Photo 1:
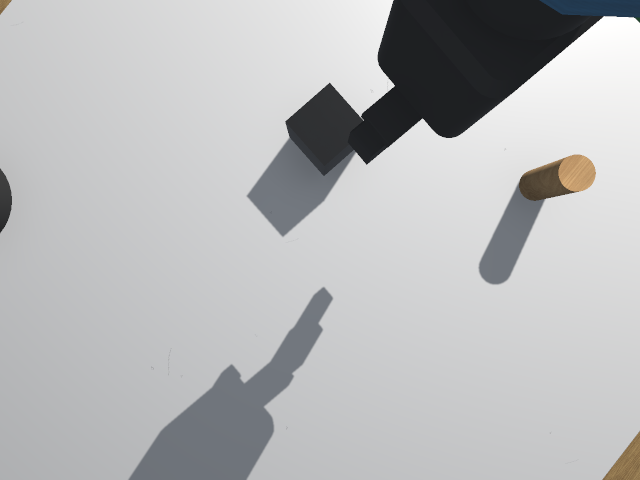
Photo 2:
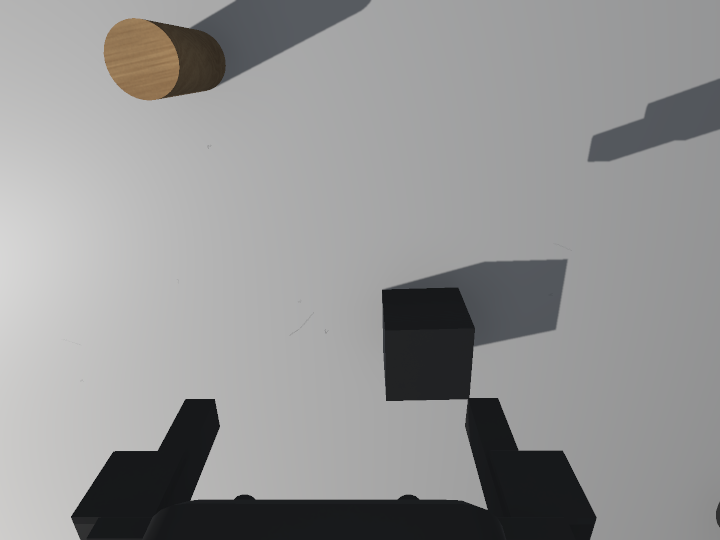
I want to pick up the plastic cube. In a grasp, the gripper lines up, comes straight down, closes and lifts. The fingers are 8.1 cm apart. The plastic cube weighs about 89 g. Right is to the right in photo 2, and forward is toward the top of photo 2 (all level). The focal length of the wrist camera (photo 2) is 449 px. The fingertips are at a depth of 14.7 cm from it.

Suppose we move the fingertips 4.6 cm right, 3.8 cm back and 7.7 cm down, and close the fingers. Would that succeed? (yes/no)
no

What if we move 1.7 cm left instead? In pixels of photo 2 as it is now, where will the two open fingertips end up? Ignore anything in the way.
(167, 410) and (414, 409)

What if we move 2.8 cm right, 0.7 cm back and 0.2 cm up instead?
(305, 433) and (551, 432)

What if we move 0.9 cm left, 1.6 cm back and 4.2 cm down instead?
(230, 370) and (420, 369)

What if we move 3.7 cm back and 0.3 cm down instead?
(234, 483) and (454, 483)
